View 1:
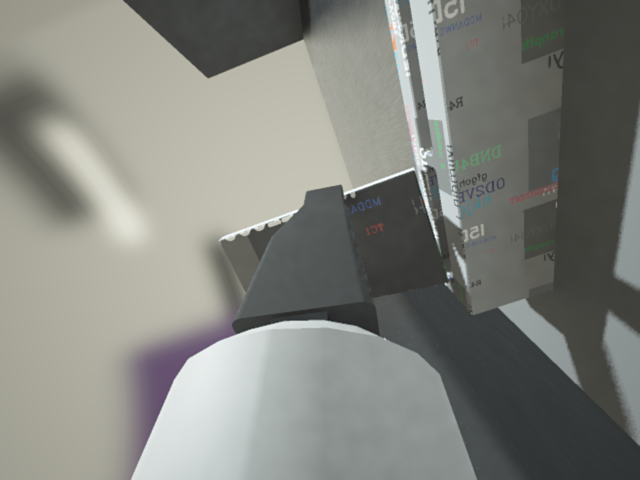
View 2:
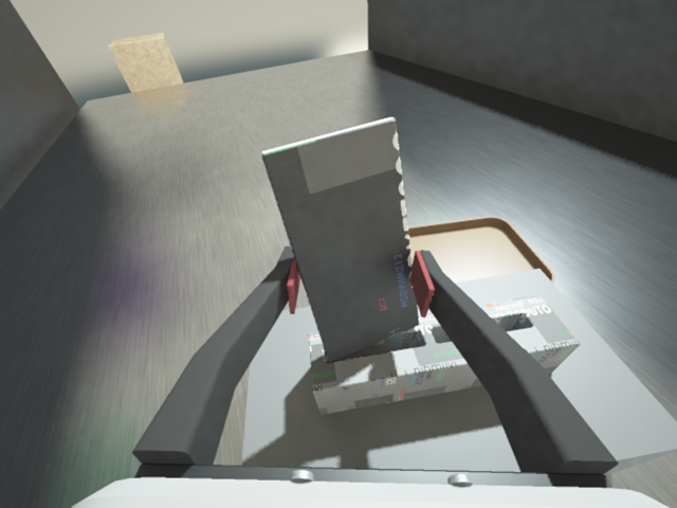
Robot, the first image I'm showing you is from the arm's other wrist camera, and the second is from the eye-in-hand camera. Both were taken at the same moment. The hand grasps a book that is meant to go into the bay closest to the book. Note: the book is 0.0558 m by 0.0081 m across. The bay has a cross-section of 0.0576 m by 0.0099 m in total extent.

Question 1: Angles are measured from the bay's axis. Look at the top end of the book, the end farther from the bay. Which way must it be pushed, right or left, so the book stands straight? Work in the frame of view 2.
Right

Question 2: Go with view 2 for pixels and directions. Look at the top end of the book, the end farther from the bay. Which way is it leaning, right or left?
Left

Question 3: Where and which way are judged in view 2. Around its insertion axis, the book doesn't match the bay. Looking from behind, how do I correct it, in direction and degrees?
Clockwise by 12°

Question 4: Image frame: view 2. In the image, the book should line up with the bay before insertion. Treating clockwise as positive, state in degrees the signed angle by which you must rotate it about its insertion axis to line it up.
+12°

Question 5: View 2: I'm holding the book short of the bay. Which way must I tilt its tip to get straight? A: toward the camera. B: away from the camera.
B

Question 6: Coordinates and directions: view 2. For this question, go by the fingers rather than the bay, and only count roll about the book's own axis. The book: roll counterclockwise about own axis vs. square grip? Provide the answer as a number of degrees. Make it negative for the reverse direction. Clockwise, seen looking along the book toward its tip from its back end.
18

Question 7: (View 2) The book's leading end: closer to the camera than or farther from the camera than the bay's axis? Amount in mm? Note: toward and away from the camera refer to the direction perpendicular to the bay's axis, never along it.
2.9 mm farther

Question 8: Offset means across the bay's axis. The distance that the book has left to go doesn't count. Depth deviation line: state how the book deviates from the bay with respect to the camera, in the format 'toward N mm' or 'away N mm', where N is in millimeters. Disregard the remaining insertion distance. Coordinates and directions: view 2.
away 2.9 mm

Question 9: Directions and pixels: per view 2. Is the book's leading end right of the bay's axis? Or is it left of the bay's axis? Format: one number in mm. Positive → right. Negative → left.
-0.6
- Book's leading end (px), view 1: (432, 226)
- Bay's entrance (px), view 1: (439, 228)
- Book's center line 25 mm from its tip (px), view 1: (379, 241)
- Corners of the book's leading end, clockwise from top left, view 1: (413, 168), (447, 275), (449, 282), (414, 170)
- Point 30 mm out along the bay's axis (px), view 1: (375, 250)
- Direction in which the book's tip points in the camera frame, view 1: [0.88, -0.27, -0.38]
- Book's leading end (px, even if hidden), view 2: (373, 339)
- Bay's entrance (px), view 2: (374, 345)
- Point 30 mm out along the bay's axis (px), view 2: (374, 315)
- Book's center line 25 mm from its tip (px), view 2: (365, 304)
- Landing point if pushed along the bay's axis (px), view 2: (373, 341)
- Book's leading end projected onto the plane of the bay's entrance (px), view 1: (436, 225)
